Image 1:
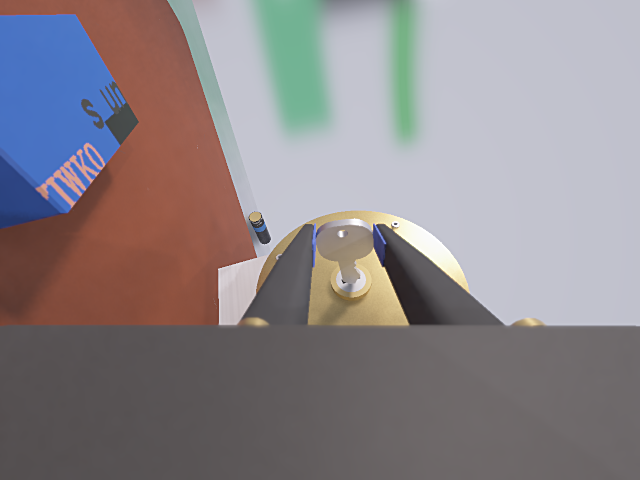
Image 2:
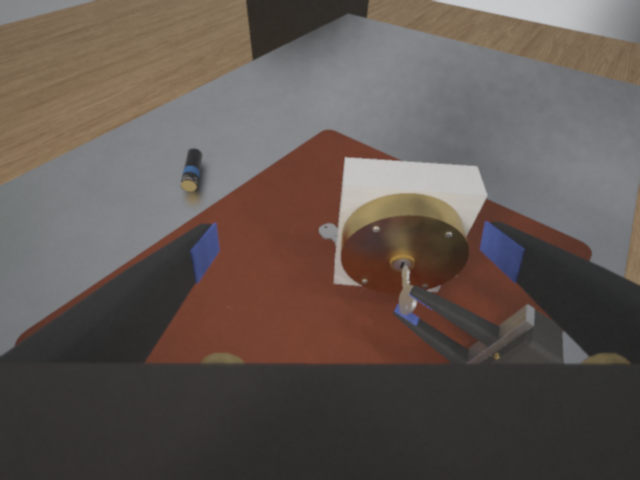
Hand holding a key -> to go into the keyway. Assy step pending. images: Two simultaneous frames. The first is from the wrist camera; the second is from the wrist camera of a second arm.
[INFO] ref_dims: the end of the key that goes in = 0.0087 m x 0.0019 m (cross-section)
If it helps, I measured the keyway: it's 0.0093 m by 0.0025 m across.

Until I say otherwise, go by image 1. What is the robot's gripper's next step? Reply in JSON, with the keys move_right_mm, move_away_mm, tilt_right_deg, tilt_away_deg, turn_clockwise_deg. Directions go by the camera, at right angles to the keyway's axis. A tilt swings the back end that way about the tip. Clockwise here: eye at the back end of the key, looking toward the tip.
{"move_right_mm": -0.8, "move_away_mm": 2.4, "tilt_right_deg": 5, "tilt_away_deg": 2, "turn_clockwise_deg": -17}
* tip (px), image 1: (352, 281)
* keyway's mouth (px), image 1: (350, 279)
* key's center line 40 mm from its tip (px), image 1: (341, 227)
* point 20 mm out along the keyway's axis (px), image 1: (350, 254)
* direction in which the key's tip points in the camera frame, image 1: [0.19, 0.63, 0.75]
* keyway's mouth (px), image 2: (402, 265)
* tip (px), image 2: (405, 266)
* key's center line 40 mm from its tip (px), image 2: (408, 310)
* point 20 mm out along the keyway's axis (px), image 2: (404, 284)
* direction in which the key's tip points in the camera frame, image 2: [0.09, -0.82, 0.57]
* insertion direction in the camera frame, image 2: [0.09, -0.76, 0.65]
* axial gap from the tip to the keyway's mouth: 1.2 mm
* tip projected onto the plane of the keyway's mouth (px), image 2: (405, 265)
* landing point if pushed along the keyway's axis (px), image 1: (352, 283)
